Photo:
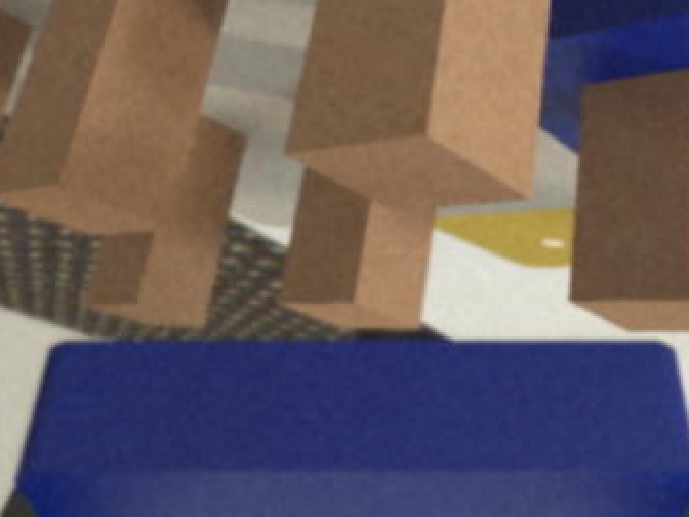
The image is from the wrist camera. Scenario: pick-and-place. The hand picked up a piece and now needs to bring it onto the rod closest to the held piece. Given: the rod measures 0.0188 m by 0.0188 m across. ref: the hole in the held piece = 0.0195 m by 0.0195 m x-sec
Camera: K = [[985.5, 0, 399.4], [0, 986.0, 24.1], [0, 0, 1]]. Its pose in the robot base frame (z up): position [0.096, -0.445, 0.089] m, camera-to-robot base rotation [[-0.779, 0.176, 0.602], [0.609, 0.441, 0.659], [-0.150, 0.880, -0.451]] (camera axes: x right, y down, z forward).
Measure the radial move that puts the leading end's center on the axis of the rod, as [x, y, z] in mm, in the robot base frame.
[-3.3, -4.4, 0.0]

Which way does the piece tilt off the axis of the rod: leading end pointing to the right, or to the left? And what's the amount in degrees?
7.6 degrees left

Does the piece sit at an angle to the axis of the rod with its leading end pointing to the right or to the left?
left

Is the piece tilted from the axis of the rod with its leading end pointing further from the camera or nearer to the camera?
further

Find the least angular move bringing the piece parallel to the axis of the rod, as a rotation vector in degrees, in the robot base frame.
[-8, 17, 0]

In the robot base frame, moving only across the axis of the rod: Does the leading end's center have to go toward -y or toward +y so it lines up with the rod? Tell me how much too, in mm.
4.4 mm -y

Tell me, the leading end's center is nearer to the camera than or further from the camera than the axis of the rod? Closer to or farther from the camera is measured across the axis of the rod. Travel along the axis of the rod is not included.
further

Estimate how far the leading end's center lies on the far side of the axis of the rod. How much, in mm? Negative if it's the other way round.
5.5

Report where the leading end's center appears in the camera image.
(368,460)

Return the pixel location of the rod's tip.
(408,177)

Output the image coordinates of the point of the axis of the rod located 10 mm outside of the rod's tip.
(393,271)

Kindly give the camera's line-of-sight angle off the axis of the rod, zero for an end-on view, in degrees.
71.8

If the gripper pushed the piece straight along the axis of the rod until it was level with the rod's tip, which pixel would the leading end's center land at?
(409,193)
